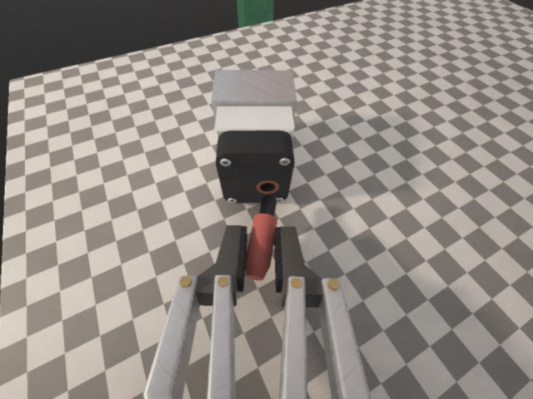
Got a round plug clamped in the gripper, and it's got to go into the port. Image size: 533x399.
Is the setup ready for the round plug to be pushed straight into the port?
Not yet. Tilt the round plug's tail end 12° right, pivoting on its tip. Move the round plug 1.0 mm left. Then guide it straight in.
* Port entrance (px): (267, 187)
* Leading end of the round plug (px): (269, 197)
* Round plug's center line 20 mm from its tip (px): (263, 229)
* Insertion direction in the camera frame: [-0.03, -0.85, 0.53]
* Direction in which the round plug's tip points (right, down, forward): [0.17, -0.84, 0.52]
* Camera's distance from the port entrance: 14.7 cm
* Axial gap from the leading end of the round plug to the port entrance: 7.6 mm
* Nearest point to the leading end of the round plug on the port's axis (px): (268, 198)
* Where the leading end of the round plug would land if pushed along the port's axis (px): (269, 187)
